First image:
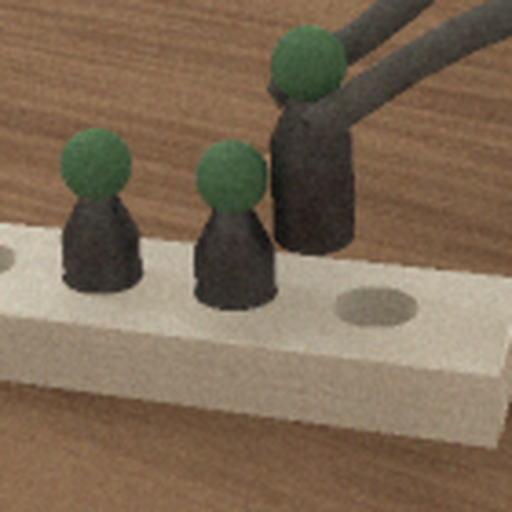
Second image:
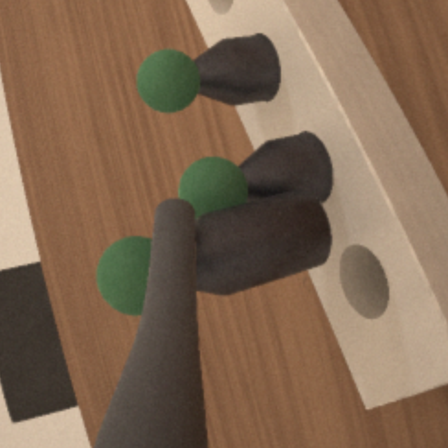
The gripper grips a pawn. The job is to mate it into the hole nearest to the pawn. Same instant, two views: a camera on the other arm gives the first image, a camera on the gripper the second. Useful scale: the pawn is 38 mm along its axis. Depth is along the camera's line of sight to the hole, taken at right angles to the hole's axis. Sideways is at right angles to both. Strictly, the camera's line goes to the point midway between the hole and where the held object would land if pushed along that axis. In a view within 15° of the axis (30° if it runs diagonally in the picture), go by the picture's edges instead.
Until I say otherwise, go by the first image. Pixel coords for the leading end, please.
[314, 237]

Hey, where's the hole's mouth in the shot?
[375, 306]

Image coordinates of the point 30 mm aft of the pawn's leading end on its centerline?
[309, 72]

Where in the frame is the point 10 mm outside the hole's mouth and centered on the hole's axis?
[375, 252]

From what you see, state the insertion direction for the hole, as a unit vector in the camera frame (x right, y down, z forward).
[0.04, 0.93, 0.36]

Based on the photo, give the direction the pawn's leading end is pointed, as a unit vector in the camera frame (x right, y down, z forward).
[0.06, 0.92, 0.39]

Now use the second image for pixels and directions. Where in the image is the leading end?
[310, 227]

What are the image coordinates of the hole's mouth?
[363, 282]

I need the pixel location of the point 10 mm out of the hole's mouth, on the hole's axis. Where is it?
[318, 298]

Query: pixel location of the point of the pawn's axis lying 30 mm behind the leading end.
[145, 273]

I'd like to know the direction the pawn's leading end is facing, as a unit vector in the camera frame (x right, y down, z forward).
[0.92, -0.18, 0.35]

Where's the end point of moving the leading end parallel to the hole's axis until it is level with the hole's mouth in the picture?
[350, 214]

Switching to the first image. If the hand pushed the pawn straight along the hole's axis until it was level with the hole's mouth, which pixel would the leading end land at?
[314, 285]

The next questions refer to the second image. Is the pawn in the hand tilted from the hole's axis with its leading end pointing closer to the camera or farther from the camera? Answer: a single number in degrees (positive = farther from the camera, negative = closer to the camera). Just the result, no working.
-2

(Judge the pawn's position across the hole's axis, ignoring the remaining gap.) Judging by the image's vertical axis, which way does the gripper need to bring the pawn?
Down
